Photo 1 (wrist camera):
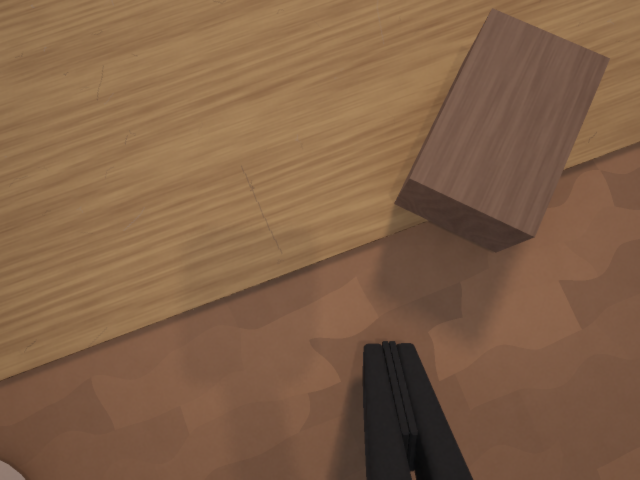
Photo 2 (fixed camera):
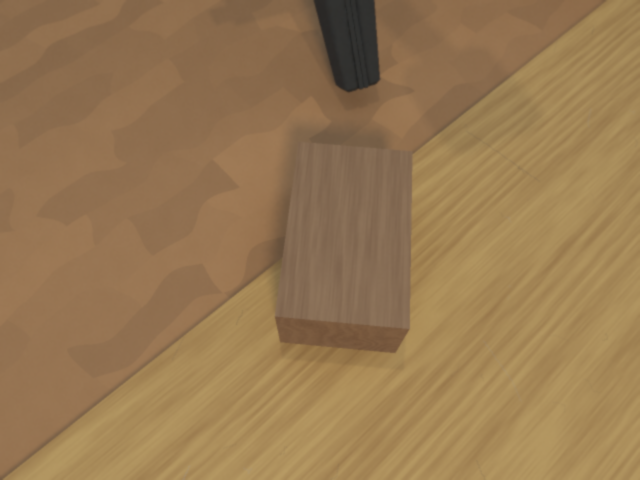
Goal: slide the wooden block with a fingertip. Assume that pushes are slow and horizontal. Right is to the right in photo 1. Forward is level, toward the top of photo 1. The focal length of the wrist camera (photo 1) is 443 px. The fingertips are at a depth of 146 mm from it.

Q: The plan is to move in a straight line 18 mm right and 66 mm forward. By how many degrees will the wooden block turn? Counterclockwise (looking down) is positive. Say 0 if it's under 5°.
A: -14

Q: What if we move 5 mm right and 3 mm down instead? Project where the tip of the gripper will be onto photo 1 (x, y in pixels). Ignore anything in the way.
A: (401, 357)
